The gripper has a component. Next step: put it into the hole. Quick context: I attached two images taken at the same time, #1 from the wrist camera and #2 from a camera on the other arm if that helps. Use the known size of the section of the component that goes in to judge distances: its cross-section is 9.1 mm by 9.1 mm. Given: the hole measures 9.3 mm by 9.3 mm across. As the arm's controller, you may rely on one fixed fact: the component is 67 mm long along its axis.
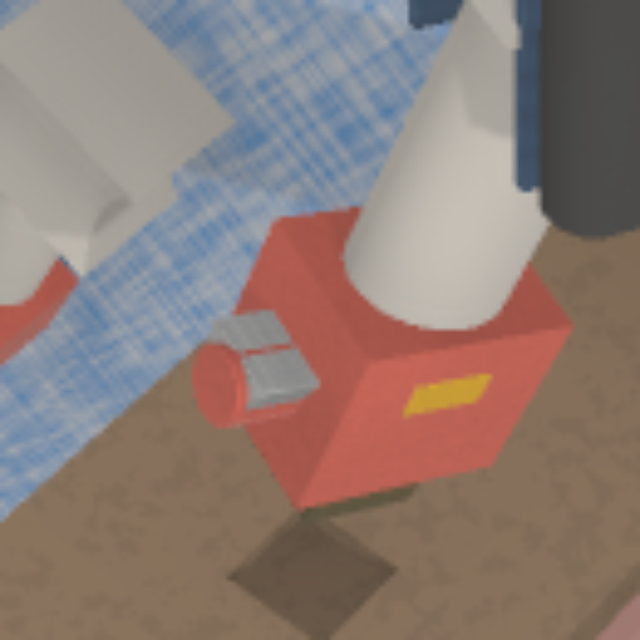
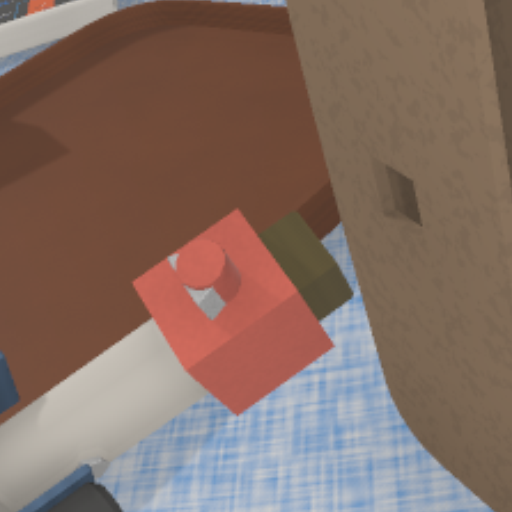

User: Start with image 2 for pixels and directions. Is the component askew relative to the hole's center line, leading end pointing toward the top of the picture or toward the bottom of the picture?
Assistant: Up
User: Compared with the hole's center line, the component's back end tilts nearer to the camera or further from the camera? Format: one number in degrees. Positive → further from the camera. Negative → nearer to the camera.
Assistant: 14
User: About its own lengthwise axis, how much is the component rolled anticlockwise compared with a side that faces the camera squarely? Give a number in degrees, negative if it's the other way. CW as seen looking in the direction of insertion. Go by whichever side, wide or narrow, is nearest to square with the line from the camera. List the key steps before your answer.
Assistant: Across its leading end, its midline runs from (306, 228) to (345, 278)
Square to the camera, that would run from (304, 223) to (347, 282)
So it's rolled about 30° anticlockwise
Answer: 30
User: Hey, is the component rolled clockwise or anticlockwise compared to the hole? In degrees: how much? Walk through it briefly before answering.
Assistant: Across its leading end, its midline runs from (306, 228) to (345, 278)
Matched to the hole, that would run from (311, 236) to (341, 270)
So it's rolled about 22° clockwise
Answer: Clockwise, 22°
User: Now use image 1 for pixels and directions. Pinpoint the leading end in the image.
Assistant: (325, 467)
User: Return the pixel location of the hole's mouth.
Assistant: (312, 572)
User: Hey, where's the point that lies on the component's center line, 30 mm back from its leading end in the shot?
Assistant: (481, 165)
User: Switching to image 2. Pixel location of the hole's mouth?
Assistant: (397, 199)
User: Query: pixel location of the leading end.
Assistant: (325, 253)
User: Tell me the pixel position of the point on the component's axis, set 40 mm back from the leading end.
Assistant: (53, 445)
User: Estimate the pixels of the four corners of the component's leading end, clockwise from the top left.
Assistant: (296, 211), (337, 262), (354, 293), (315, 244)
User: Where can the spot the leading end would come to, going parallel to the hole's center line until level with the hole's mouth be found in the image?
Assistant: (403, 210)
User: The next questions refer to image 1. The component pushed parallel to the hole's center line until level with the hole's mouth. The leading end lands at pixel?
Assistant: (313, 555)
